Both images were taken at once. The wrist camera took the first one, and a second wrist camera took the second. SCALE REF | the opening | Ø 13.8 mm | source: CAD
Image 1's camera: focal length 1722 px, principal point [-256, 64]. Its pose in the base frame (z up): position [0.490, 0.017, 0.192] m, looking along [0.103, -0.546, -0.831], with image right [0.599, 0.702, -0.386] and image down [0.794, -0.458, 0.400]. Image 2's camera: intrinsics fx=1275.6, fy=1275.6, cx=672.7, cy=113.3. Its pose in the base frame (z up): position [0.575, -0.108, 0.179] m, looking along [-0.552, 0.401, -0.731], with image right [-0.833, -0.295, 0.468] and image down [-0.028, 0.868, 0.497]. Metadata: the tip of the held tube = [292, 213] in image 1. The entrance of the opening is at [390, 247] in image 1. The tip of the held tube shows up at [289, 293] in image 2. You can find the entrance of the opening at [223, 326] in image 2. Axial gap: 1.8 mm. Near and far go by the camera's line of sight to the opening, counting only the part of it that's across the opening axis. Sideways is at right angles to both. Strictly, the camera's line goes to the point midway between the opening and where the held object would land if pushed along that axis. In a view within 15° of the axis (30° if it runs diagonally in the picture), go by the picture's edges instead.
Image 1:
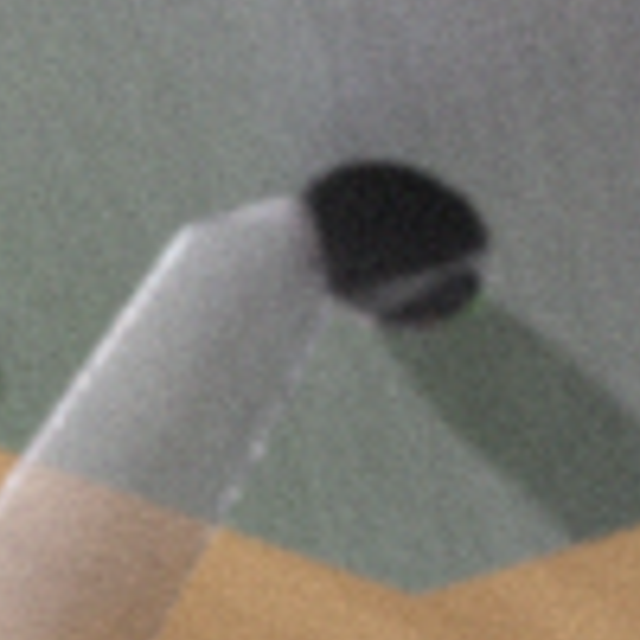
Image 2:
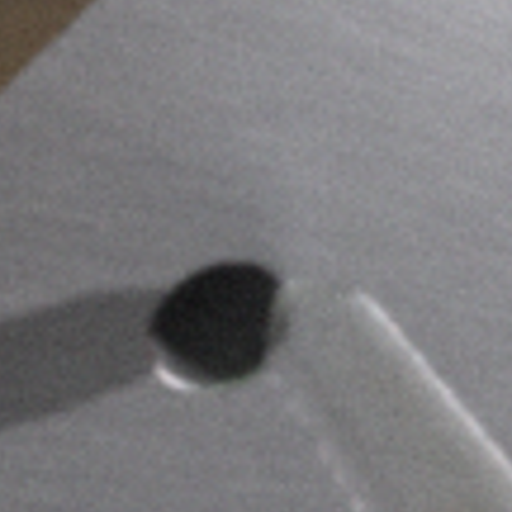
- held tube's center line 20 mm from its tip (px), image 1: [198, 366]
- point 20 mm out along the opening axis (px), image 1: [307, 405]
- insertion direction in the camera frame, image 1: [0.54, -0.43, 0.72]
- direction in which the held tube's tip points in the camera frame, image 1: [0.54, -0.43, 0.72]
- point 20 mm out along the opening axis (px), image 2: [287, 430]
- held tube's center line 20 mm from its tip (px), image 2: [362, 392]
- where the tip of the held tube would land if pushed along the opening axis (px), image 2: [284, 286]
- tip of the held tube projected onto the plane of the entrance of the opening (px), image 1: [299, 202]
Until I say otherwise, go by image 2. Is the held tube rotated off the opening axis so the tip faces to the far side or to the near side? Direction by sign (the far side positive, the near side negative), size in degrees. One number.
0
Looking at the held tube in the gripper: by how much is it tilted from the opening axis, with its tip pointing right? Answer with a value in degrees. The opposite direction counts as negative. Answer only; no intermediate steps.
0
